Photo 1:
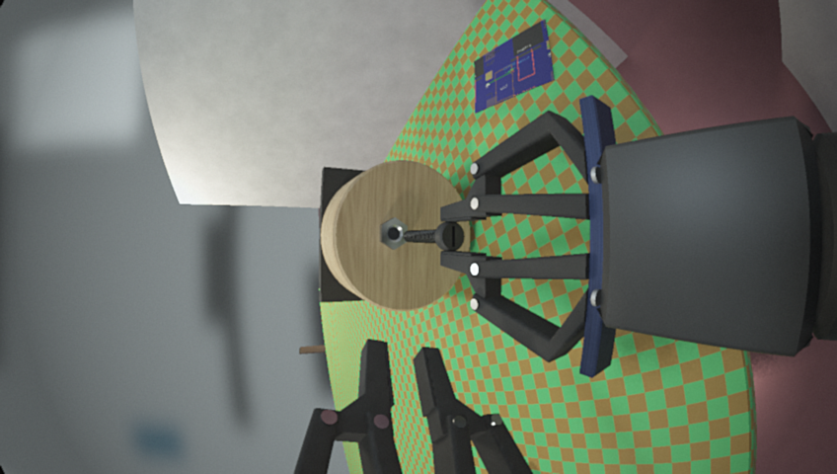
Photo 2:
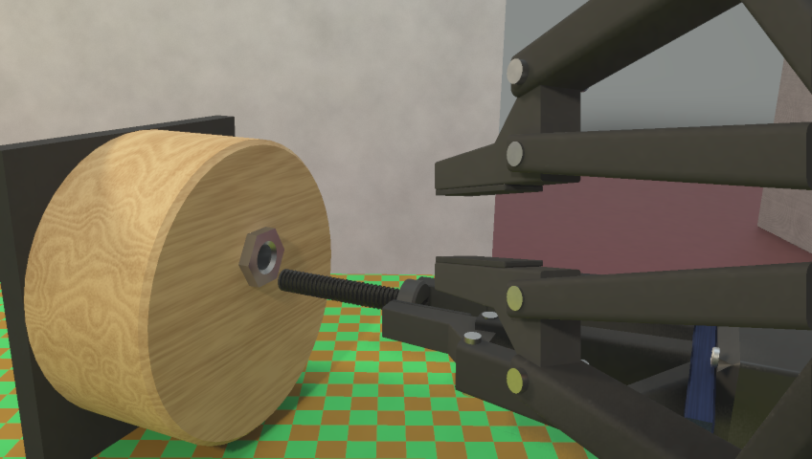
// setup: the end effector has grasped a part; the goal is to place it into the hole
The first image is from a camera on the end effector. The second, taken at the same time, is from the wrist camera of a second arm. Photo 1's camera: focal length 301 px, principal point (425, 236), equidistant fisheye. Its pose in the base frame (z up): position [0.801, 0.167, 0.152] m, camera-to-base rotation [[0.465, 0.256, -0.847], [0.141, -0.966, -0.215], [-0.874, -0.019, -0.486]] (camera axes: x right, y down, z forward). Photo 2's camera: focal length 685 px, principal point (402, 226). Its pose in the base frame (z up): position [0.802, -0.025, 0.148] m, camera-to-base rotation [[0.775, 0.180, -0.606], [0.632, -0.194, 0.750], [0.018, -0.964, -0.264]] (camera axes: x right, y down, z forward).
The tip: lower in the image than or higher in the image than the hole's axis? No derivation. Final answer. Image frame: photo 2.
Lower

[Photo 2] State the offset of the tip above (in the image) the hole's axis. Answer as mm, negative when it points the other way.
-6.5

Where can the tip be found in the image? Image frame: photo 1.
(408, 236)

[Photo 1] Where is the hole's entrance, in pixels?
(394, 233)

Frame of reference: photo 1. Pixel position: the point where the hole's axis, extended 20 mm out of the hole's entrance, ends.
(407, 233)

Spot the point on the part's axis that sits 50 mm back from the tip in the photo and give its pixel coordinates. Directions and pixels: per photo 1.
(451, 236)

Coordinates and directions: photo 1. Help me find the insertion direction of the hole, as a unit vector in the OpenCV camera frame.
[-0.49, 0.00, 0.87]

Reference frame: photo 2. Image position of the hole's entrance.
(267, 257)

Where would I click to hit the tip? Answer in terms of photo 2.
(283, 279)

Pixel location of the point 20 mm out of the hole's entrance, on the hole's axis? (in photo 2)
(316, 266)

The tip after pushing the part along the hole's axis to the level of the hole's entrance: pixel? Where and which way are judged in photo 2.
(264, 276)

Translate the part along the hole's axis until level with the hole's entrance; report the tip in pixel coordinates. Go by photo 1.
(403, 236)
